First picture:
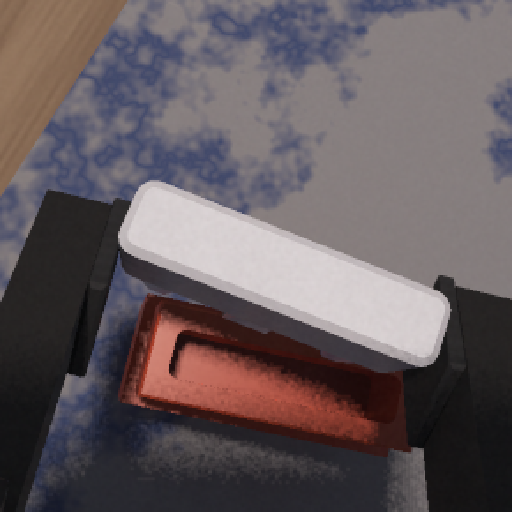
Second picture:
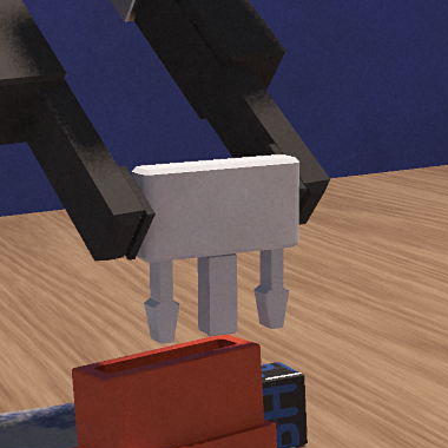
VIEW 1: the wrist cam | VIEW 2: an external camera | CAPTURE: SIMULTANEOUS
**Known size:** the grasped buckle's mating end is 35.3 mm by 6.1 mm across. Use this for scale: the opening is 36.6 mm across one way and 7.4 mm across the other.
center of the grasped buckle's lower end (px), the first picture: (250, 306)
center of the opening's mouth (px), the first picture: (287, 377)
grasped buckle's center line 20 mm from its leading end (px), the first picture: (267, 291)
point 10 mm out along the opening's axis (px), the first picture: (299, 378)
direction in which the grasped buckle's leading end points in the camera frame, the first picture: [-0.18, 0.31, 0.93]
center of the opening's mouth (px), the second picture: (167, 355)
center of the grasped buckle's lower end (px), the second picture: (217, 332)
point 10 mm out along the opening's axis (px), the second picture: (164, 314)
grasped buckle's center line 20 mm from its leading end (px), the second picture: (217, 248)
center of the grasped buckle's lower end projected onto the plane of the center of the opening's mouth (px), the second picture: (219, 355)
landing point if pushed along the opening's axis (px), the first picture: (245, 308)
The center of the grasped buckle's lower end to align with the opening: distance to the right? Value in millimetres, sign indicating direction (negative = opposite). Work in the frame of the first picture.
7
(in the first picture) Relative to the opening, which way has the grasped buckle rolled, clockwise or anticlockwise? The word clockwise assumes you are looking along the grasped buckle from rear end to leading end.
clockwise
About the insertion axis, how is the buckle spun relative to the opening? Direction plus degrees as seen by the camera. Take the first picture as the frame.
CW 9°
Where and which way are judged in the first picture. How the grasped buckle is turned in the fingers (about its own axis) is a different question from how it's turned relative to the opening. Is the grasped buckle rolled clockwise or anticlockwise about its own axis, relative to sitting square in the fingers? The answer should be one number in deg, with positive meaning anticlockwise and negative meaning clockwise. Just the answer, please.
-9
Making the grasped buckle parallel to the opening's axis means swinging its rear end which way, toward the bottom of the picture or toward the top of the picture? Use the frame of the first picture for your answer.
down
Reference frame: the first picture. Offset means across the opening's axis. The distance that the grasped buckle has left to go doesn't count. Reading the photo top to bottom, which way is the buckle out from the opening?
Toward the top
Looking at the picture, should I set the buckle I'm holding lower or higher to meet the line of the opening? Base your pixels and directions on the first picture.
lower
